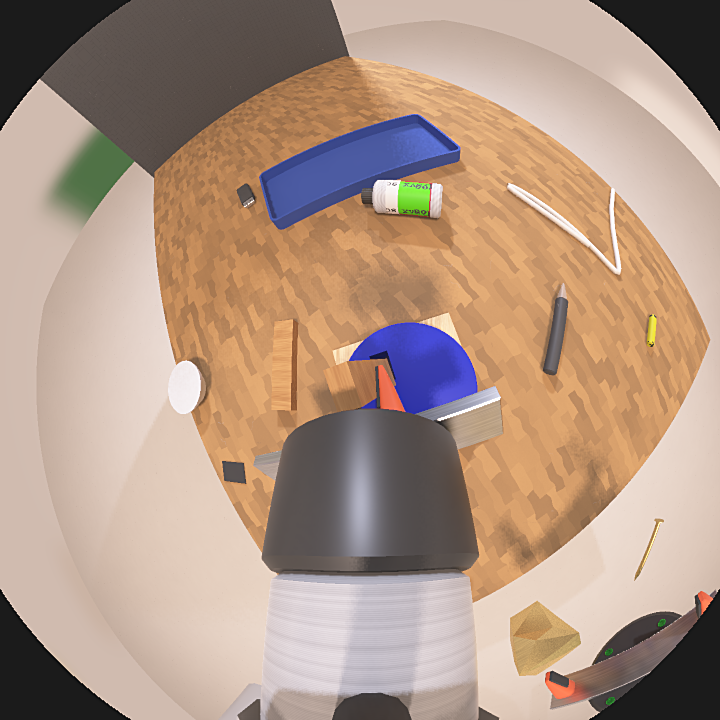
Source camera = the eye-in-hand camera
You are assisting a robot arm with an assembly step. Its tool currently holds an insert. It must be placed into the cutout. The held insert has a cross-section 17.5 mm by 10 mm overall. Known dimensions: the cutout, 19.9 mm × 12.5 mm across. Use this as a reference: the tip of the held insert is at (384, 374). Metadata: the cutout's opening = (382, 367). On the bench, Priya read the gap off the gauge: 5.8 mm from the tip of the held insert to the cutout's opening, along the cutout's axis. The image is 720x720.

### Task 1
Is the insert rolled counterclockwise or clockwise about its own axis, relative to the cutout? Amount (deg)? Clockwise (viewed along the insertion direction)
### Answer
1° counterclockwise

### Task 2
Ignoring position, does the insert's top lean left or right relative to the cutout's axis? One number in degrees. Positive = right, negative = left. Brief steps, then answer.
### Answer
Tip at (384, 374)
50 mm back along its center line: (360, 382)
If it were straight, that would be at (371, 360)
The difference has a component of 11.2 px left
At about 2.21 px/mm, that's 11.2 / 2.21 = 5.1 mm
Its top leans asin(5.1 / 50) = 6° that way, so its tip points right
=> -6

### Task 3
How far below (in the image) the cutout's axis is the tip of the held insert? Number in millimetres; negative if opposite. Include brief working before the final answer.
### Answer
Tip at (384, 374), cutout at (382, 367)
Gap along the axis ≈ 5.8 mm
Pushed straight in, it lands at (385, 375)
Its miss has a component of 8.0 px down in the image
Scale that way ≈ 1.52 px/mm
Offset = 8.0 / 1.52 = 5.3 mm
=> 5.3

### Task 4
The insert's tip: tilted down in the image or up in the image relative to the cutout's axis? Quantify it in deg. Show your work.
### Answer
Tip at (384, 374)
50 mm back along its center line: (360, 382)
If it were straight, that would be at (371, 360)
The difference has a component of 20.8 px down in the image
At about 2.23 px/mm, that's 20.8 / 2.23 = 9.3 mm
Its top leans asin(9.3 / 50) = 11° that way, so its tip points up in the image
=> 11° up

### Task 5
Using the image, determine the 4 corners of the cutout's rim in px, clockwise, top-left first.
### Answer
(369, 356), (386, 350), (395, 379), (377, 384)

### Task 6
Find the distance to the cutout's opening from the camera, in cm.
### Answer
17.3 cm
